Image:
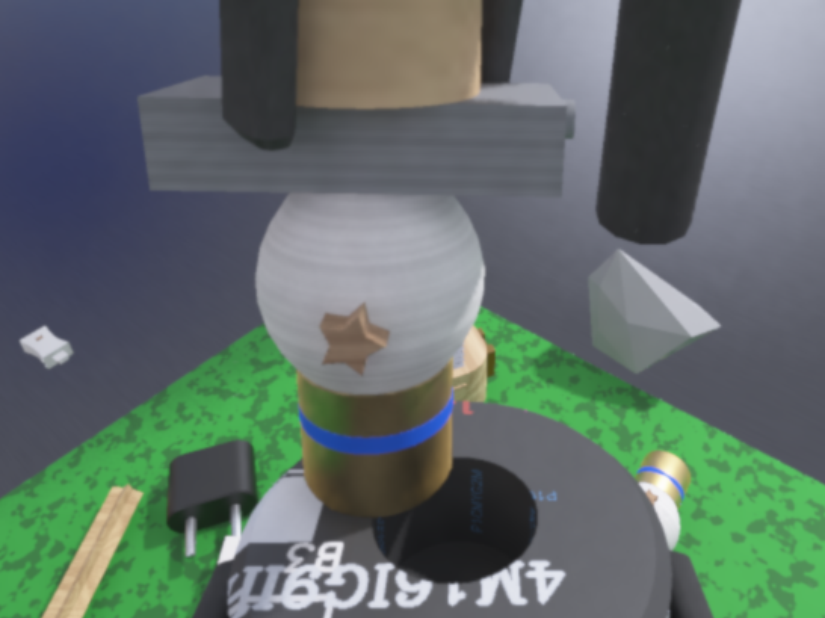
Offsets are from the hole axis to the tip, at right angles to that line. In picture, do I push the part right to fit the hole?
Yes

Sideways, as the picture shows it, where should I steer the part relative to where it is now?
Further right

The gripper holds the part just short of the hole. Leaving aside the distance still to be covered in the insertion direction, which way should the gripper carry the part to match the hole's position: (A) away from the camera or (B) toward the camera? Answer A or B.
B

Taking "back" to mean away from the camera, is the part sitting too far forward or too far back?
too far back
